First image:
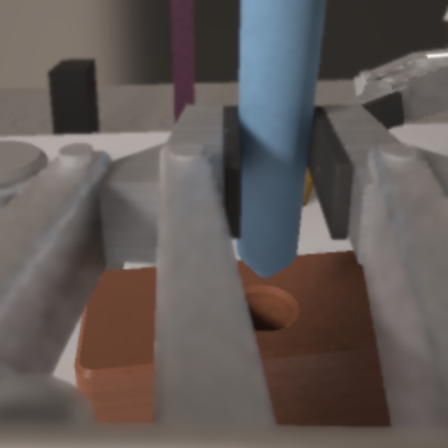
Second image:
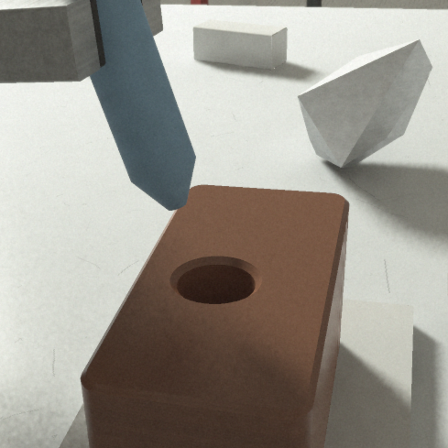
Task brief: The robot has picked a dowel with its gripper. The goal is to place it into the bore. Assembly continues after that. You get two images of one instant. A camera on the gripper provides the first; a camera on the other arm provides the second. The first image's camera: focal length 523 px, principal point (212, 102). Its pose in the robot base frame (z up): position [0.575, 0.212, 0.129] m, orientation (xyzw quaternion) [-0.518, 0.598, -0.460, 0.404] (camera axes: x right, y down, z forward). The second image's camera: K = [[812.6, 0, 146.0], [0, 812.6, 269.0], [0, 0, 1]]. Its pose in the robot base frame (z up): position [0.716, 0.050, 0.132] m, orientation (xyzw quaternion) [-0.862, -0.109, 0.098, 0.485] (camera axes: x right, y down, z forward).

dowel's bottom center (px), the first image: (265, 270)
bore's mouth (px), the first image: (262, 306)
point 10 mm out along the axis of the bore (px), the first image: (262, 270)
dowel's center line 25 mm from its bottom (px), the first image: (270, 188)
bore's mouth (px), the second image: (215, 278)
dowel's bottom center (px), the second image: (177, 206)
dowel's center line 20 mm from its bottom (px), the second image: (140, 109)
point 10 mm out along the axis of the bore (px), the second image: (214, 234)
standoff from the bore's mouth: 15 mm
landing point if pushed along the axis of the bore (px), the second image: (180, 271)
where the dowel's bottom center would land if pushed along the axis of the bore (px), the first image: (263, 327)
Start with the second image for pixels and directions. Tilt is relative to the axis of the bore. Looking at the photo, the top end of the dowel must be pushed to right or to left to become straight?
right
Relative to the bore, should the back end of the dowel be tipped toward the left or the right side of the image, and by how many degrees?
Toward the right side, 17 degrees
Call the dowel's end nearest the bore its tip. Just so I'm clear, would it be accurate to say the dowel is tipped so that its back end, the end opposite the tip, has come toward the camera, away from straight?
No
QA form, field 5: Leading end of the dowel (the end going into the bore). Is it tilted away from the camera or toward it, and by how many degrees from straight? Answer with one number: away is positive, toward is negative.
-7°
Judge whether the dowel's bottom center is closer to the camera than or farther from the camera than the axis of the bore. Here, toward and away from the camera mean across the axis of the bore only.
farther
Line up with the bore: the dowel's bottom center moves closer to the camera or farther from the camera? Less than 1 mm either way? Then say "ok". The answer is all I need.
closer
